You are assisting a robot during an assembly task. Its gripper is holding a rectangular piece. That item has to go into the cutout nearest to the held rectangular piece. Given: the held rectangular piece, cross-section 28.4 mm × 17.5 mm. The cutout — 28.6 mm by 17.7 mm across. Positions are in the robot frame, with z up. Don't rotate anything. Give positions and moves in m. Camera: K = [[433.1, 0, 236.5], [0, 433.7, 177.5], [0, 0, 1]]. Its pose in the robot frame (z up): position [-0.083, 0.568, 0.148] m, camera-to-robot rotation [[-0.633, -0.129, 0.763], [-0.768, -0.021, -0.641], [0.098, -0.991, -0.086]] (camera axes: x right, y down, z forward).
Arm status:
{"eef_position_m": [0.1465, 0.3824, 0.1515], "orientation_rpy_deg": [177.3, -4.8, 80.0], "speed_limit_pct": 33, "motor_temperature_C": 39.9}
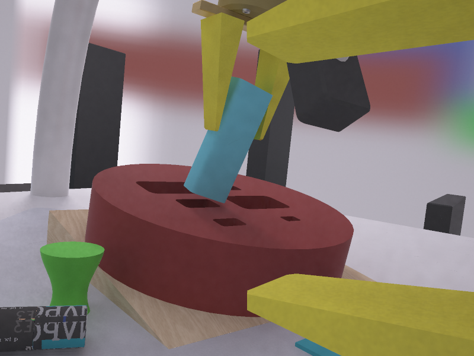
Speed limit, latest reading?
33%
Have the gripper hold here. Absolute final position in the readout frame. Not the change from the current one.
[0.1465, 0.3824, 0.1515]
